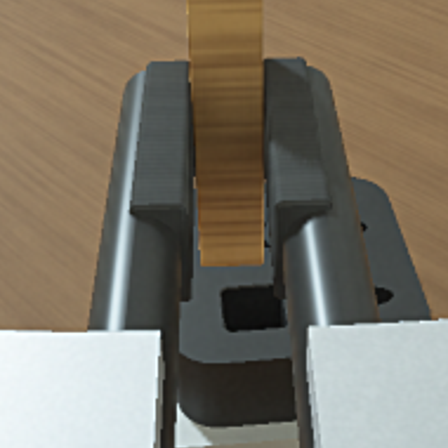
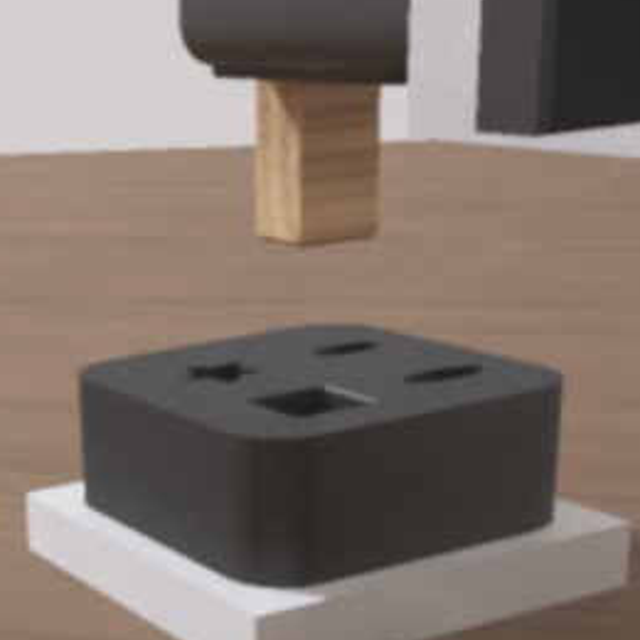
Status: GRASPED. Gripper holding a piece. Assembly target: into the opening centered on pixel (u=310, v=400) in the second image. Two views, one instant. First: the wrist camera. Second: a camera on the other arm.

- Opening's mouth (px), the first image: [253, 307]
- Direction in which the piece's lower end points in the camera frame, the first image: [0.03, 0.84, 0.54]
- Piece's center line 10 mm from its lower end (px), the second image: [317, 162]
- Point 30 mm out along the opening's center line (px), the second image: [311, 188]
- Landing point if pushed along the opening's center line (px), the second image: [314, 417]
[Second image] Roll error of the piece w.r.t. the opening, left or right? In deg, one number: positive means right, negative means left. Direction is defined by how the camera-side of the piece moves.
-4
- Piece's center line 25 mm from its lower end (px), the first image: [228, 141]
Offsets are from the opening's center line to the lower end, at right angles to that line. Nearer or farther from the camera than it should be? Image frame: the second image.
nearer
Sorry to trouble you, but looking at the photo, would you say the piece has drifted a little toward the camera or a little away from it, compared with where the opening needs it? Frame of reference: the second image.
toward
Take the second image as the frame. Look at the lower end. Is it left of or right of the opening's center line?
Right
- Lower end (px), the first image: [231, 248]
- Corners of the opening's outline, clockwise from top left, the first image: [220, 288], [280, 283], [288, 326], [225, 331]
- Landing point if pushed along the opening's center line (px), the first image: [234, 335]
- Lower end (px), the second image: [316, 239]
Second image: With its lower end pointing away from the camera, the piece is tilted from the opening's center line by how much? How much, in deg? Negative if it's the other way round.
0
